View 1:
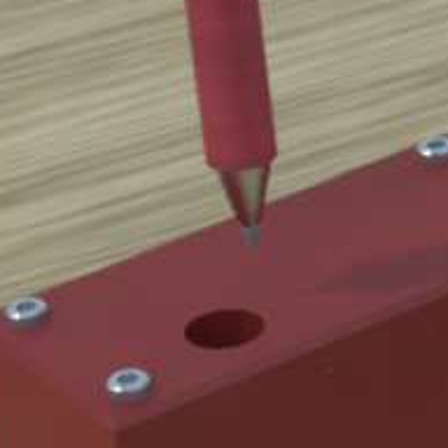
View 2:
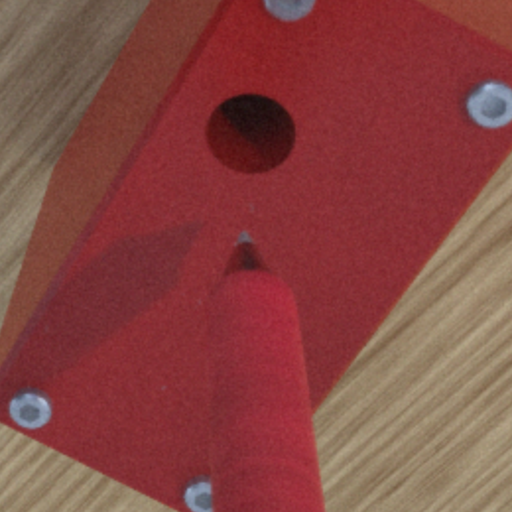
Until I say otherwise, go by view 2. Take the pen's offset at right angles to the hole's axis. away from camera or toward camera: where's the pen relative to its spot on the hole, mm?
away from camera, 7.7 mm
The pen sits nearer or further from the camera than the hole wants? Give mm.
Further, 7.7 mm.
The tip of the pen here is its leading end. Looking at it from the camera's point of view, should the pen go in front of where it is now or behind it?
front
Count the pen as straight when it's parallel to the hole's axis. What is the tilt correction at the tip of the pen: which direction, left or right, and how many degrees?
Right, 3°
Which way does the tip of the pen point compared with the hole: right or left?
Left
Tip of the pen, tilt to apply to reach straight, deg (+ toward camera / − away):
-5°
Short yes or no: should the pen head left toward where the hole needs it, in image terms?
No
